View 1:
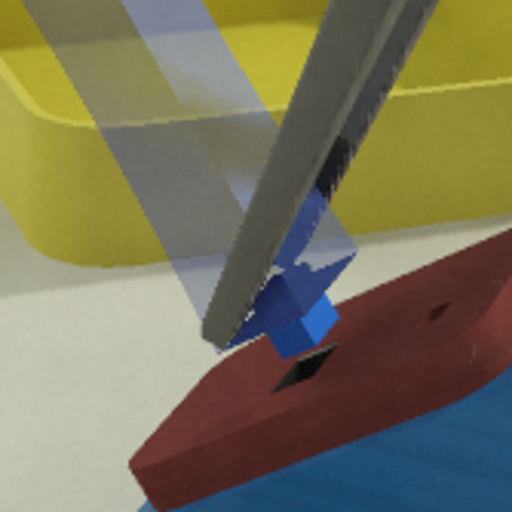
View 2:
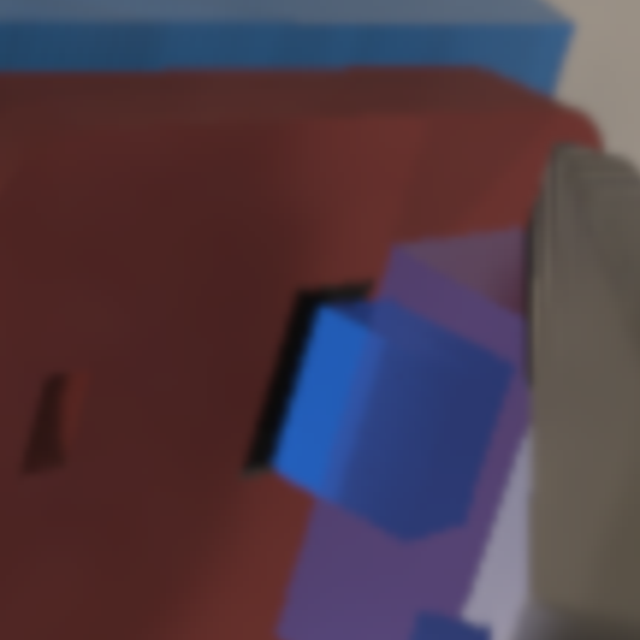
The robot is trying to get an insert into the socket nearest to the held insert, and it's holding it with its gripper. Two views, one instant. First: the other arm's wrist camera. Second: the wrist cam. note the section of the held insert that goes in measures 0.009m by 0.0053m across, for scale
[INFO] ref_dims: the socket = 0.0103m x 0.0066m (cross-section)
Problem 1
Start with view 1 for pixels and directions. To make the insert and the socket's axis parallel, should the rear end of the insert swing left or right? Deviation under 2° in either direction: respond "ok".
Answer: ok
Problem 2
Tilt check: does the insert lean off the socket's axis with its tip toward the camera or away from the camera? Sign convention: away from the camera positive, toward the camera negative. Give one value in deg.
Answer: 0
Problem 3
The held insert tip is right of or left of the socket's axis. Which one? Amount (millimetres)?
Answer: Right, 3 mm
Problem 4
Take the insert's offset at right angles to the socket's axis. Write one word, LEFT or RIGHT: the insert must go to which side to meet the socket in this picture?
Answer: LEFT
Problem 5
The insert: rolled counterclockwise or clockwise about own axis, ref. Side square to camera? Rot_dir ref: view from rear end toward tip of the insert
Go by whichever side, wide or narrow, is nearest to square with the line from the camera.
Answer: Clockwise
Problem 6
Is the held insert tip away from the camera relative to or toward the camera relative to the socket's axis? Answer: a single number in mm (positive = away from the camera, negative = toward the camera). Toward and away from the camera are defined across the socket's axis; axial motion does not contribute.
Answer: -4
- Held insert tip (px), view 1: (311, 338)
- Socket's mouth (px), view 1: (305, 367)
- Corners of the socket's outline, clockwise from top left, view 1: (299, 358), (338, 342), (311, 376), (271, 393)
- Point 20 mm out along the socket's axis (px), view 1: (227, 236)
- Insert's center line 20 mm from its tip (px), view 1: (233, 204)
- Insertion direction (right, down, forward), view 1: [0.51, 0.85, 0.14]
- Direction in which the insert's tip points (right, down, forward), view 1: [0.51, 0.85, 0.14]
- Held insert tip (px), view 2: (327, 381)
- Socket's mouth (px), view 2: (307, 378)
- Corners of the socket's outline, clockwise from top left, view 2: (298, 293), (370, 284), (316, 458), (243, 474)
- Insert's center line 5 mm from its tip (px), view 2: (404, 423)
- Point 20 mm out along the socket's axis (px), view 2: (617, 543)
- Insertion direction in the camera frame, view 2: [-0.80, -0.43, 0.42]
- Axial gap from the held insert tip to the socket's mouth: 4 mm
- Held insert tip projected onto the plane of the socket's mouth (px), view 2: (270, 351)
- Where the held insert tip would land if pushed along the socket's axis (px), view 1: (325, 363)
